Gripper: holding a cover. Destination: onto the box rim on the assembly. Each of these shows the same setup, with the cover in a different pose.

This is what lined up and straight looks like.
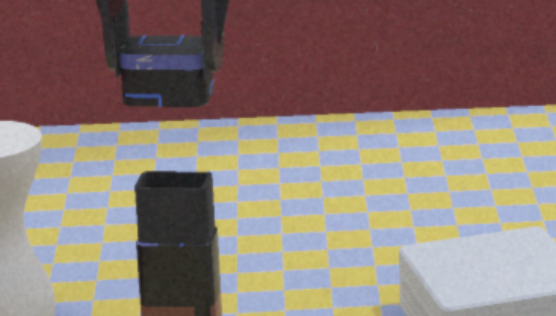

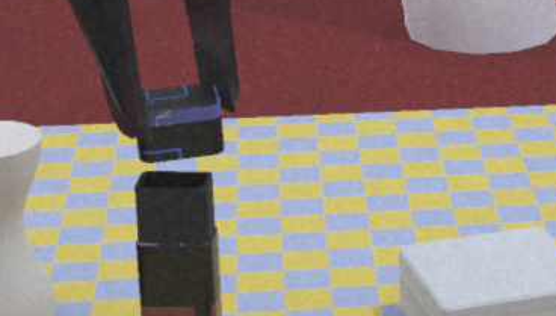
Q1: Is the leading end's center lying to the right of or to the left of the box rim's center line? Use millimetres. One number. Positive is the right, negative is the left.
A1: +3
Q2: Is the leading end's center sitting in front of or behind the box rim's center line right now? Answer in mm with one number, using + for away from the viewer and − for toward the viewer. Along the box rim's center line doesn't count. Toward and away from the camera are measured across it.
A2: +1
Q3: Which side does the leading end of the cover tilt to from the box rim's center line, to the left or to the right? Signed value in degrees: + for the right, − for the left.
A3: +3
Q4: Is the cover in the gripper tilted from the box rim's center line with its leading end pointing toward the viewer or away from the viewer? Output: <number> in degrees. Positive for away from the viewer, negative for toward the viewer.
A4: +3
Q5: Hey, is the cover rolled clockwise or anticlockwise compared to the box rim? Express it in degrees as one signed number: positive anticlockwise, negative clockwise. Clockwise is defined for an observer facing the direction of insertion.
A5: +15
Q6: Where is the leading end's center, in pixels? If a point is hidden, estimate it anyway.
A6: (180, 147)
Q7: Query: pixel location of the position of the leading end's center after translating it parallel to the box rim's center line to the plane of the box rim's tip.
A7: (182, 178)
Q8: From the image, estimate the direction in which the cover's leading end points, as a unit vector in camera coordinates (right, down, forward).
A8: [0.02, 0.91, 0.40]

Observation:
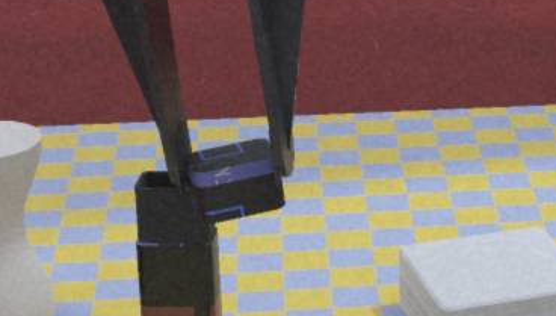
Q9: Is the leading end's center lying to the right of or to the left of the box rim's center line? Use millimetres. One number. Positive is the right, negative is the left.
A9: +20
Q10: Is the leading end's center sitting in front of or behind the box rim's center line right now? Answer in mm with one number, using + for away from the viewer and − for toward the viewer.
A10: -29
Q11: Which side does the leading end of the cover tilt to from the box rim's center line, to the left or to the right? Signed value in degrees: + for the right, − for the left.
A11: +6
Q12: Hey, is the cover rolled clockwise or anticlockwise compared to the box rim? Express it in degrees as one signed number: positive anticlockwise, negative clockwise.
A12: +21
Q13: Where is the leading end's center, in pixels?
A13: (239, 206)
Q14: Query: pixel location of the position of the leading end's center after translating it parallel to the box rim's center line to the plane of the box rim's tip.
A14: (239, 211)
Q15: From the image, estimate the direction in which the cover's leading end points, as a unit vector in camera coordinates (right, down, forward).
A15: [0.09, 0.93, 0.36]
